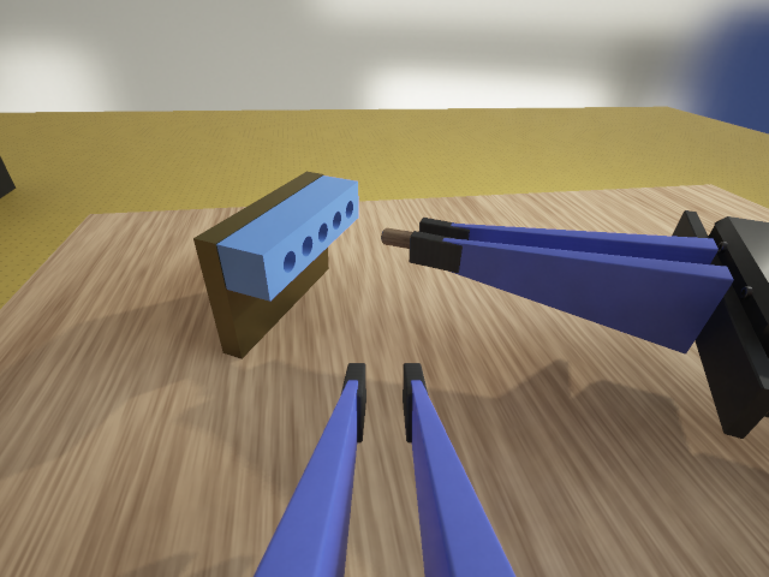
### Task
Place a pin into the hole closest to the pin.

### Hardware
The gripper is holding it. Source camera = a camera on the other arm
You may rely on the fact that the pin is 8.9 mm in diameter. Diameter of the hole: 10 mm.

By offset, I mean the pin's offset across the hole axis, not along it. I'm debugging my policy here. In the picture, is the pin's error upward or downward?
Downward

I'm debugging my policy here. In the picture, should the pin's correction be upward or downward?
Upward
